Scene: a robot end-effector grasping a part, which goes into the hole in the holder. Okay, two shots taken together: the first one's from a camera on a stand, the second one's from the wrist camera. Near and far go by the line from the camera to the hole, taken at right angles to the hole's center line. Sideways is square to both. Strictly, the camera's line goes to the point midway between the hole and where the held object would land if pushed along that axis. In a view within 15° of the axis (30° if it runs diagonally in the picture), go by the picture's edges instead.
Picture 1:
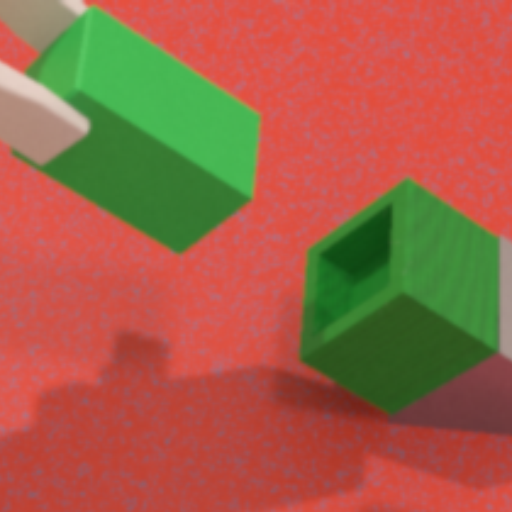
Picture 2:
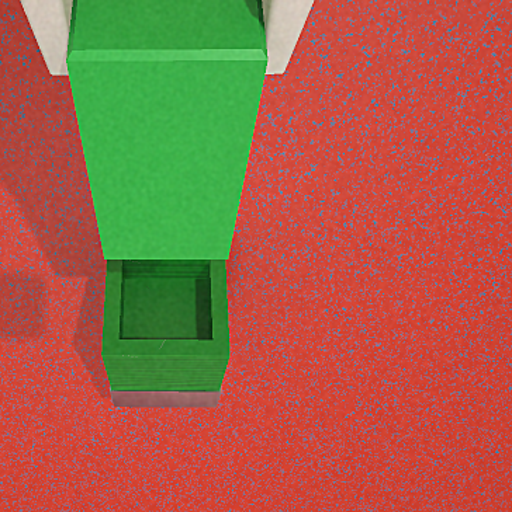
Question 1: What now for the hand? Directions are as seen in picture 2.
It's lined up and straight, so guide it straight in.
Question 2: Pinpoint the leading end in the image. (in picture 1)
(222, 187)
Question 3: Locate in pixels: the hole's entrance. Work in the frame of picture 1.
(352, 269)
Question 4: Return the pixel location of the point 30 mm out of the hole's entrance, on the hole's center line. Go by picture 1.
(282, 225)
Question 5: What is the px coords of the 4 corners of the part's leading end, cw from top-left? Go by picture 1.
(193, 175), (260, 121), (252, 200), (184, 252)
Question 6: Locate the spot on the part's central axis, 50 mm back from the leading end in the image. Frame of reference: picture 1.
(93, 106)
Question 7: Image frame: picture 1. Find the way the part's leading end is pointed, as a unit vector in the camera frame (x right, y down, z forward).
[0.80, 0.39, 0.45]
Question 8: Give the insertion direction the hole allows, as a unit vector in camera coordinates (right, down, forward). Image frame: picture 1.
[0.81, 0.39, 0.45]
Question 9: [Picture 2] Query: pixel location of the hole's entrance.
(165, 298)
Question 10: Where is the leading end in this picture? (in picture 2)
(166, 211)
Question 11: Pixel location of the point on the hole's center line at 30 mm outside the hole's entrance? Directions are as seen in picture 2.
(166, 256)
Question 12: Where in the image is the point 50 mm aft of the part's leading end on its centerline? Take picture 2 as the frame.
(166, 65)
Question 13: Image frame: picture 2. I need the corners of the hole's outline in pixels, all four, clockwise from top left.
(122, 259), (210, 259), (212, 339), (118, 339)
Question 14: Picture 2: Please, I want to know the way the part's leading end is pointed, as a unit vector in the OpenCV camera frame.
[0.02, 0.40, 0.91]
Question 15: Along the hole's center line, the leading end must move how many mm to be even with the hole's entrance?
54.8 mm
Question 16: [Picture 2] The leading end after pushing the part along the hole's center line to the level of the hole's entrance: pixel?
(165, 298)
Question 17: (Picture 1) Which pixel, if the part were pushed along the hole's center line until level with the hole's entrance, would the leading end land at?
(352, 269)
